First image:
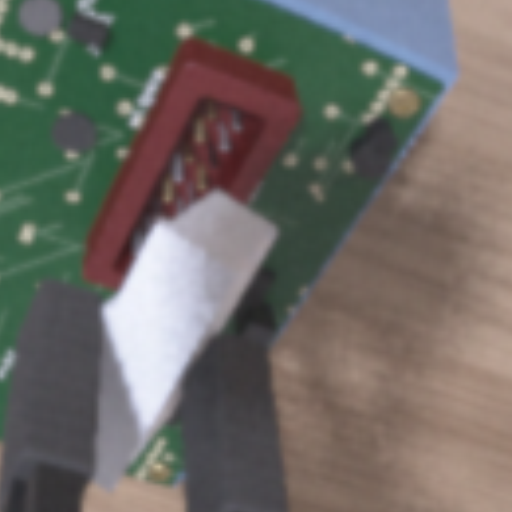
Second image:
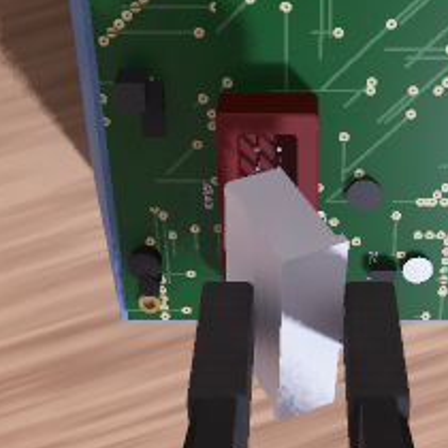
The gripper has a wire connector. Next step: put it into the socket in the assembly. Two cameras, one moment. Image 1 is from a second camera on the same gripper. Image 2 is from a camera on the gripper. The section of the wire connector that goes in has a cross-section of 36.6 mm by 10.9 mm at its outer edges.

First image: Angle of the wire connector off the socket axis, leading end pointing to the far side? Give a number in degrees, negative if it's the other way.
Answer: 21

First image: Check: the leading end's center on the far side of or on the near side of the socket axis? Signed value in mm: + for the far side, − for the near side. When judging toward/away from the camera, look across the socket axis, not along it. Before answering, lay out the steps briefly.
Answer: The first image: leading end at (190, 309), socket at (185, 198)
The second image: leading end at (252, 256), socket at (269, 219)
Let g be the gap along the axis, d the offset away from the first image's camera, and s the offset to the right in the first image
s ≈ 0.0 mm
In the first image it looks 16.4 mm out along the axis: 0.56 g + 0.83 d = 16.4
In the second image it looks 6.7 mm out along the axis: 0.5 g - 0.75 d + 0.43 s = 6.7
Solving: g = 21.4 mm, d = 5.3 mm
=> 5.3

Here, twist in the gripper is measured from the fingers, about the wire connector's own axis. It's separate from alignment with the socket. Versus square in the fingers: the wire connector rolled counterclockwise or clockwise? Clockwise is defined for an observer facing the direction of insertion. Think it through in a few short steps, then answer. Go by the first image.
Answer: Across its leading end, its midline runs from (159, 289) to (221, 328)
Square in the fingers, that would run from (158, 290) to (221, 327)
So it's rolled about 2° clockwise
=> clockwise
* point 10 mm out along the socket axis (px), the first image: (186, 235)
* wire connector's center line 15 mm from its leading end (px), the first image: (153, 346)
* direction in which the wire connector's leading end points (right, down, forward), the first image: [0.33, -0.42, 0.84]
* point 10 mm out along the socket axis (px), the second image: (267, 245)
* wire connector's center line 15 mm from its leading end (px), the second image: (290, 308)
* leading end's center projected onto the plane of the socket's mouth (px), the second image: (256, 198)
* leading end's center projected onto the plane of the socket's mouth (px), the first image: (186, 225)
